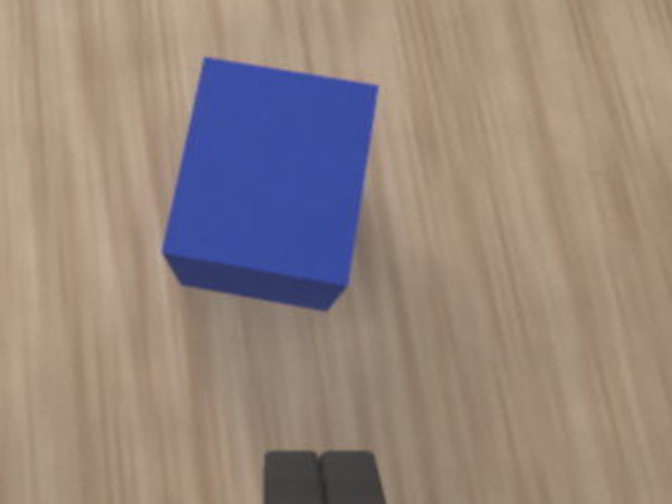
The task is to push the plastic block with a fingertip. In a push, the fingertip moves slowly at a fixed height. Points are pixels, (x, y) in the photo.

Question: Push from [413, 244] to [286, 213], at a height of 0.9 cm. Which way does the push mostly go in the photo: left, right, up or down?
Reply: left

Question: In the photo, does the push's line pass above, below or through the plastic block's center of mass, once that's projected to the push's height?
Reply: Through it

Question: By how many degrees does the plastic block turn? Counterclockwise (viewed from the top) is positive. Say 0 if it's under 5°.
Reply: 0
